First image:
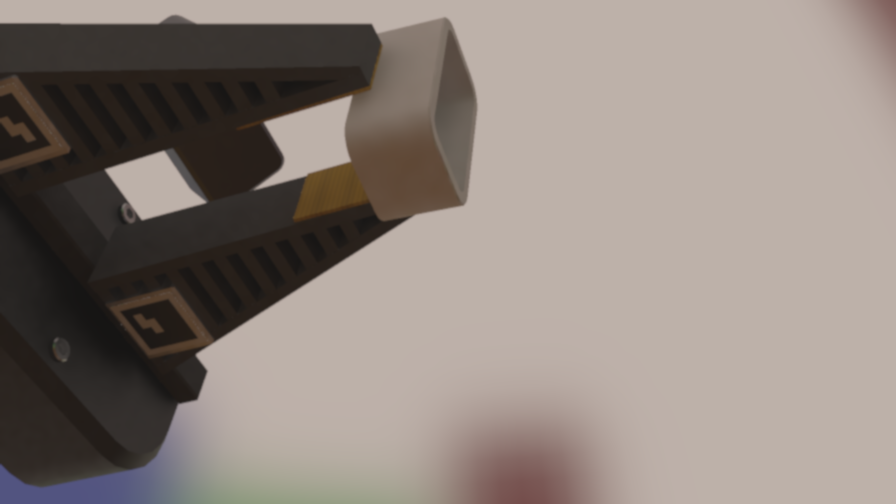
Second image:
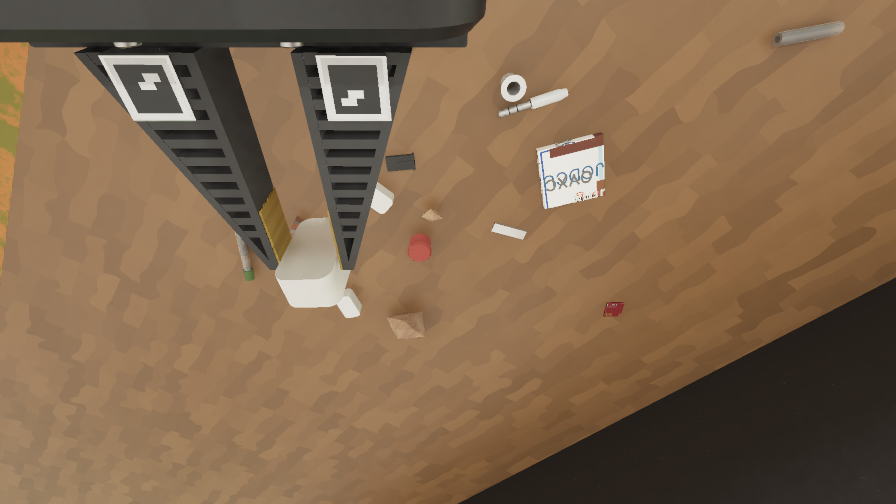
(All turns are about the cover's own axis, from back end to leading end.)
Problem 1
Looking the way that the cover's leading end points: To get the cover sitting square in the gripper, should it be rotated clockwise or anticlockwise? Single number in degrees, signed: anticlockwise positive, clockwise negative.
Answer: 2

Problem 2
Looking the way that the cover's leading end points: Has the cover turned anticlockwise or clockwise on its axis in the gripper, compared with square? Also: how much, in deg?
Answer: Clockwise, 2°

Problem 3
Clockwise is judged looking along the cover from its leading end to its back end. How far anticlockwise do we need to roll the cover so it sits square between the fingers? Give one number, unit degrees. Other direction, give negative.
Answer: -2

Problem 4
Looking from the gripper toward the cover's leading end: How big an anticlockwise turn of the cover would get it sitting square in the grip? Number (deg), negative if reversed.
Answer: 2
